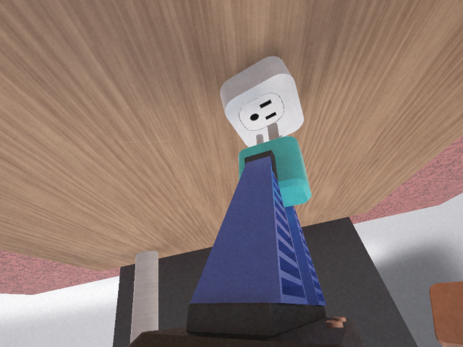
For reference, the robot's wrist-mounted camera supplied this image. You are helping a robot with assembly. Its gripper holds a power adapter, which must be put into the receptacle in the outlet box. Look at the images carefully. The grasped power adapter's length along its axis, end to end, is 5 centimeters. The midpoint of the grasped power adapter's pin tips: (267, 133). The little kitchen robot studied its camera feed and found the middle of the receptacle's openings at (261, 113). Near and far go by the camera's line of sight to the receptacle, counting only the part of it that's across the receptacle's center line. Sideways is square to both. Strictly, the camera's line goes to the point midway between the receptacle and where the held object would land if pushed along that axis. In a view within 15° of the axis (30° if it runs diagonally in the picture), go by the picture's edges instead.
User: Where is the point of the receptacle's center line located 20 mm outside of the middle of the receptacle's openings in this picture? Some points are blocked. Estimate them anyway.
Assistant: (269, 133)
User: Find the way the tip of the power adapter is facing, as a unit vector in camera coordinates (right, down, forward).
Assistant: [0.00, -0.84, 0.54]
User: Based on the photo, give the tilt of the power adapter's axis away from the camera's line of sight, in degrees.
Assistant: 46°
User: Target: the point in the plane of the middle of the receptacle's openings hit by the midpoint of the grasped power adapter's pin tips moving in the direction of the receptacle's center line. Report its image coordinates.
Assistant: (260, 114)
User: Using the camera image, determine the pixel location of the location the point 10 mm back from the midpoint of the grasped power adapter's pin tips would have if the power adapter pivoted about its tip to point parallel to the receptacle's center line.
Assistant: (271, 144)
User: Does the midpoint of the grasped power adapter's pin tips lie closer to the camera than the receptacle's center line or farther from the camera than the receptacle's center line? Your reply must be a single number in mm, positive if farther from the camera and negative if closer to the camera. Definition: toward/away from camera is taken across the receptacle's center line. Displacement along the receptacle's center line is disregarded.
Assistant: 0
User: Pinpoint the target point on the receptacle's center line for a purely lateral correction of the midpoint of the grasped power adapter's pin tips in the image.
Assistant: (269, 132)
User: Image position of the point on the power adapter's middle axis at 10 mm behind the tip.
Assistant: (269, 144)
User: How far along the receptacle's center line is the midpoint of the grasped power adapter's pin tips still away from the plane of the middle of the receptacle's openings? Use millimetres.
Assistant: 19 mm
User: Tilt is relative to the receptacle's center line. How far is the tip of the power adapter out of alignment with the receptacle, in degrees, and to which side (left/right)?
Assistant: 10 degrees, right
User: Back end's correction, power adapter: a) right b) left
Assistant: a
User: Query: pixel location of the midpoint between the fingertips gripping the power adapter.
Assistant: (269, 172)
